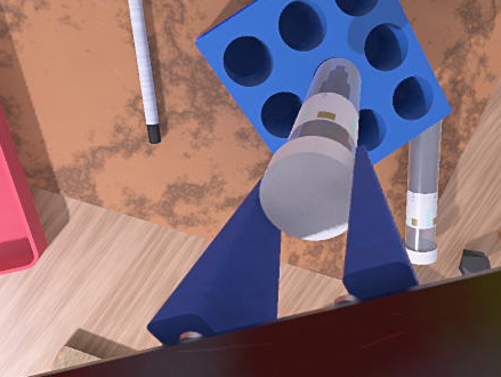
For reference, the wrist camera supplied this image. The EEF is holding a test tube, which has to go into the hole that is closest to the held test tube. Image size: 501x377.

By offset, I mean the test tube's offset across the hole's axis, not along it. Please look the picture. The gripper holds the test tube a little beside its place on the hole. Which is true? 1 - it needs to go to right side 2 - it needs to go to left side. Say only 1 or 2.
1
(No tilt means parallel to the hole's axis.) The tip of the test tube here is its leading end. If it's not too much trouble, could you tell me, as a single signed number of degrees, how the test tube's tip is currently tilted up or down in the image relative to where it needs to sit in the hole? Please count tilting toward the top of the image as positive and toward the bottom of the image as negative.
+9°
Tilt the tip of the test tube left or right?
Left
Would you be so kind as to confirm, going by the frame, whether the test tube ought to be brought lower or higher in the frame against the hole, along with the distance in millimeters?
Lower, 3.8 mm
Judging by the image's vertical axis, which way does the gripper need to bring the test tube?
Down
